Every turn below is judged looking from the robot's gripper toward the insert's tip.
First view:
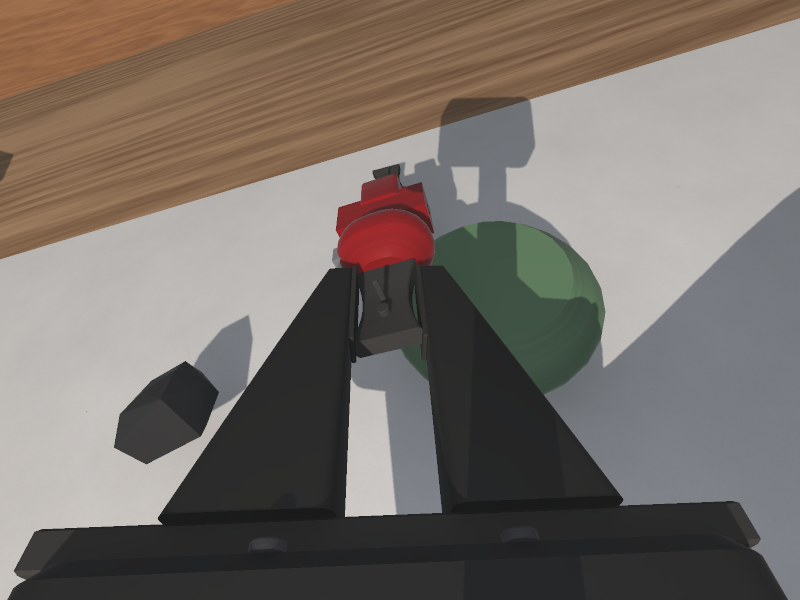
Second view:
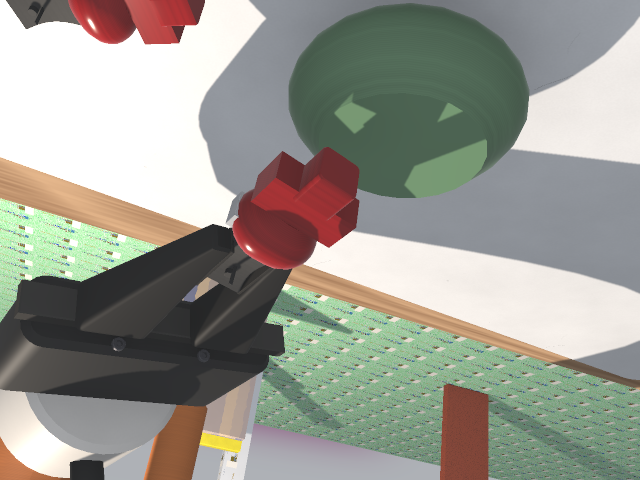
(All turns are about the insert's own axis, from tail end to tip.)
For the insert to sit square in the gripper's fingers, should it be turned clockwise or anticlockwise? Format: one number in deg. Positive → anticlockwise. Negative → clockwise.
-17
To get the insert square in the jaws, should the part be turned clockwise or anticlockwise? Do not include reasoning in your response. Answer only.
clockwise
